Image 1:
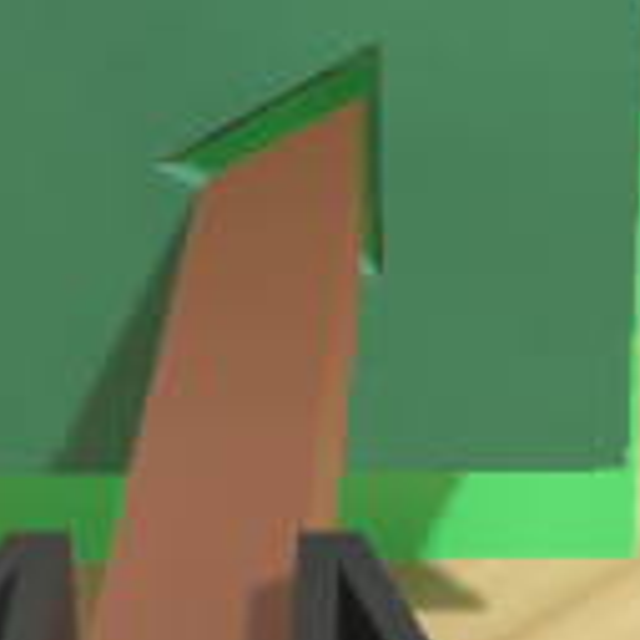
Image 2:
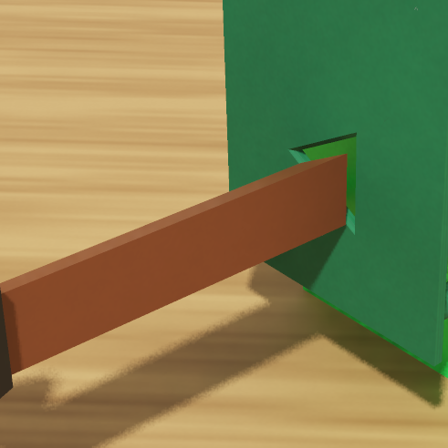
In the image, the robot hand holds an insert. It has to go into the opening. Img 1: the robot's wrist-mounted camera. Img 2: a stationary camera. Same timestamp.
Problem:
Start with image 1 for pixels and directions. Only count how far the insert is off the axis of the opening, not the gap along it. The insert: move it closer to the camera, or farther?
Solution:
Closer
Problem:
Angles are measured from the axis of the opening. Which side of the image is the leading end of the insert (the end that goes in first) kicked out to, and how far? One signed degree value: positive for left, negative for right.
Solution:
-2°
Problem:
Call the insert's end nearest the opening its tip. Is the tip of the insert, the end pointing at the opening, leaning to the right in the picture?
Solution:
Yes
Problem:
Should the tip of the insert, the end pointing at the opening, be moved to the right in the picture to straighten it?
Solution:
No
